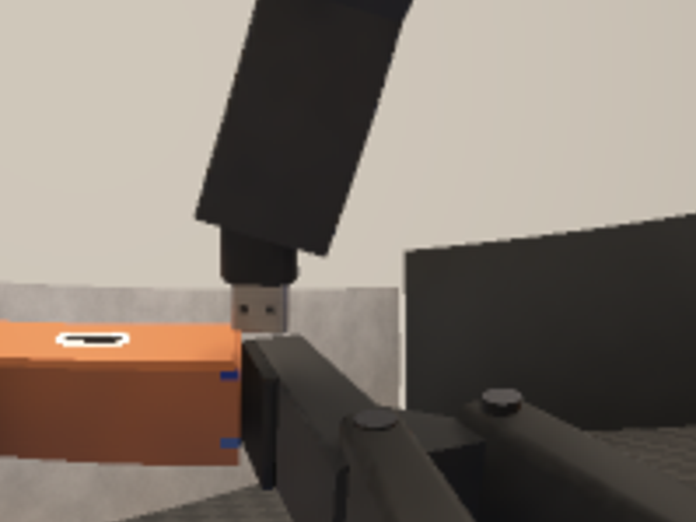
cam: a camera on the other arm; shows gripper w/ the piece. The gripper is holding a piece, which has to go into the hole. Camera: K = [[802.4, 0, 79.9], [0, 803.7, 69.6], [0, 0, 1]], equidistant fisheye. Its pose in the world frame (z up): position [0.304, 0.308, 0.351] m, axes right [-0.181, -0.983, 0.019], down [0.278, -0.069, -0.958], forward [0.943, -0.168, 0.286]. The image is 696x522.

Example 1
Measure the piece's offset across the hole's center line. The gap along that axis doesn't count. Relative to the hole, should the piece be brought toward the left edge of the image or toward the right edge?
It should be brought toward the left edge.

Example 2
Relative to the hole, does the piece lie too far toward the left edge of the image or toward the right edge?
It lies too far toward the right edge.

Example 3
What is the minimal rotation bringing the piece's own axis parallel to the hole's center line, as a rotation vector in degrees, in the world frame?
[-3, -6, 0]

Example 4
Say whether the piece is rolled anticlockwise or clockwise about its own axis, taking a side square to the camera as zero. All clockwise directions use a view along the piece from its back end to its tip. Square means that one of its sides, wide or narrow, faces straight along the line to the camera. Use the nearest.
clockwise

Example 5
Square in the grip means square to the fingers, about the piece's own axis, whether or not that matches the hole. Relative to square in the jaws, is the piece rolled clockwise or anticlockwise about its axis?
clockwise

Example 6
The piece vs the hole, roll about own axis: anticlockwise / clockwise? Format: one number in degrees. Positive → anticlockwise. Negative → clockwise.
-17

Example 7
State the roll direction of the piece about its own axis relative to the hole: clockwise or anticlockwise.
clockwise

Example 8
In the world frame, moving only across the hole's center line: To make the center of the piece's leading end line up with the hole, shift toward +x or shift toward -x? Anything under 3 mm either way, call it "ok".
+x

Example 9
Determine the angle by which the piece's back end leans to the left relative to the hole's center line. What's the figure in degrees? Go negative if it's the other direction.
-1

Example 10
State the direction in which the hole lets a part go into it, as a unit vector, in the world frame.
[0.33, -0.14, -0.93]

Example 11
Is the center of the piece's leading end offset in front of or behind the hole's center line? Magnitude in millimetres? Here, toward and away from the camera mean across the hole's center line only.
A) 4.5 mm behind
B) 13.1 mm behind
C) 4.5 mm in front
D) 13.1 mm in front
C

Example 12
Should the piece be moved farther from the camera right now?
Yes

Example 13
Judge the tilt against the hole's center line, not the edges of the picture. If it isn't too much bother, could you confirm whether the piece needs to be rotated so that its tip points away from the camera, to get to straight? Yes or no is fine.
Yes

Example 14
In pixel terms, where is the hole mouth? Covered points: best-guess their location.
[92, 339]

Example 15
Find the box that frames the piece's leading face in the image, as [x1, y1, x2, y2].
[230, 327, 289, 334]

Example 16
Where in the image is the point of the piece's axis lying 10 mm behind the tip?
[259, 259]

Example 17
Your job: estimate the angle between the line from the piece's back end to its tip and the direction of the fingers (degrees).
20°

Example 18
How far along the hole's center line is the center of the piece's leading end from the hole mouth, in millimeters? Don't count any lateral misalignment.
2.0 mm

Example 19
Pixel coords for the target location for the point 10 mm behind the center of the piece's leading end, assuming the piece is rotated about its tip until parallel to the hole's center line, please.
[259, 262]

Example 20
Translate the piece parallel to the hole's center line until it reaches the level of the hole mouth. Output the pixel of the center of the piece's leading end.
[259, 344]

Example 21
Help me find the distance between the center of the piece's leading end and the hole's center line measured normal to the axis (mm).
23.8 mm
